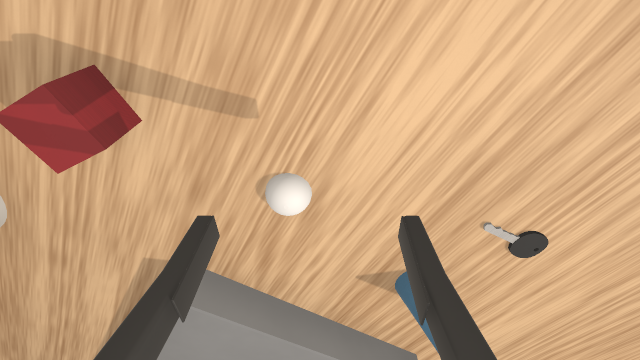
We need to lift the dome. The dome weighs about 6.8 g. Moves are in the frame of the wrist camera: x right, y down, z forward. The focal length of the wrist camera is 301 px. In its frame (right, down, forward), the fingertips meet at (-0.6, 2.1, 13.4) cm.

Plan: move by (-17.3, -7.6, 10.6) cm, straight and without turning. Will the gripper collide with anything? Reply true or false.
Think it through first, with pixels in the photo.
Path of the gripper's tip: (307, 226) to (95, 110)
Height above the table: 8.4 cm to -4.2 cm
After 9.6 cm, a finger hits the cube at (87, 158).
Answer: true
